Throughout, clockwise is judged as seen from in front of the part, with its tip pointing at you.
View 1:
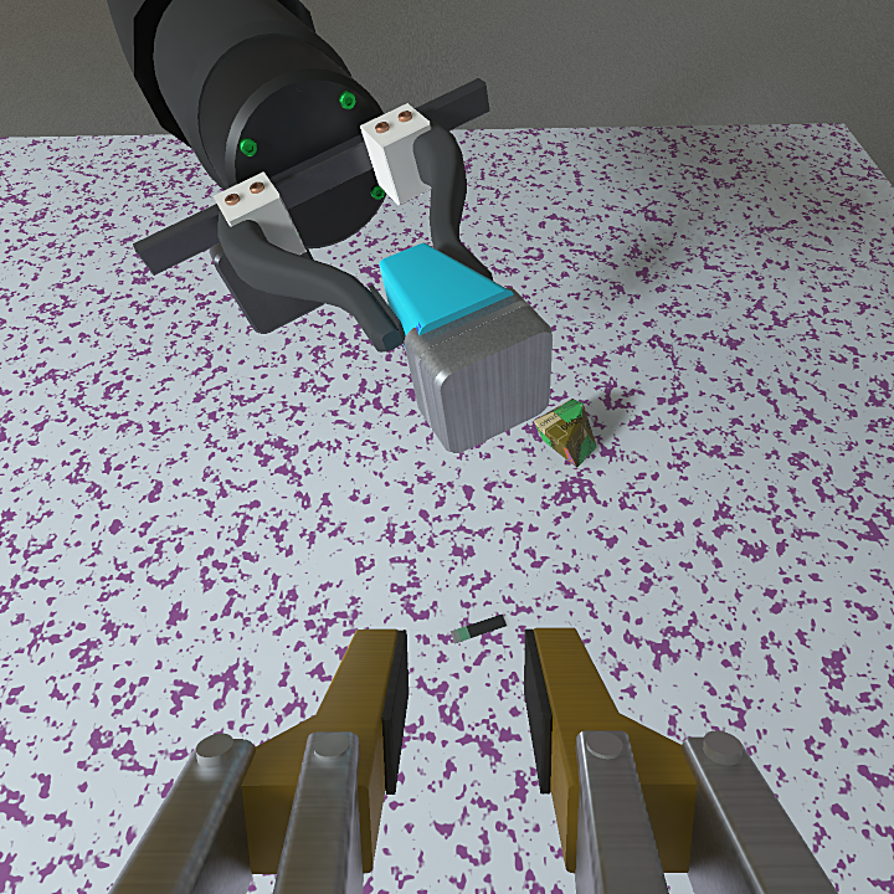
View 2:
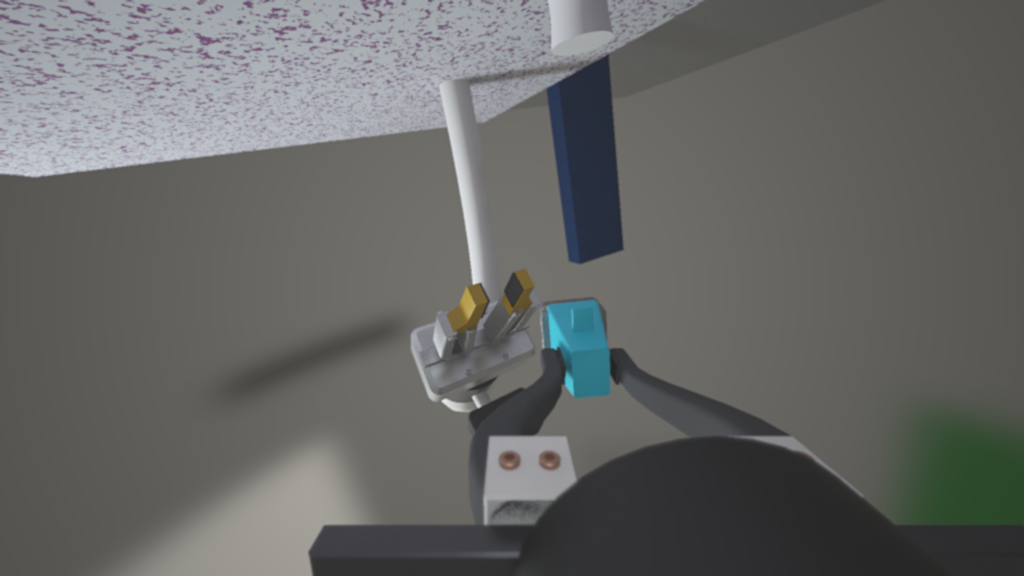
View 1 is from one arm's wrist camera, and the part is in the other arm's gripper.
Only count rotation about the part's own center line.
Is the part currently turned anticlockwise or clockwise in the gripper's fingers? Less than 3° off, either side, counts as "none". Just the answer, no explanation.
Clockwise
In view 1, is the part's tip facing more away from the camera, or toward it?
Toward
